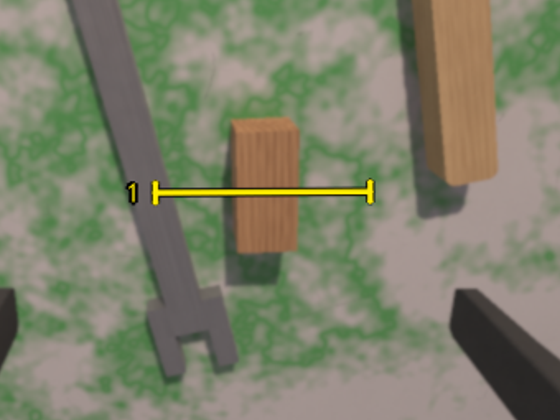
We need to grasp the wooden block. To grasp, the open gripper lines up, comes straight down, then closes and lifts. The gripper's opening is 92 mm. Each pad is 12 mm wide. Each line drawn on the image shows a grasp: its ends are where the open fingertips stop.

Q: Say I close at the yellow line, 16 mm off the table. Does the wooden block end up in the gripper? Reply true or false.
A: true
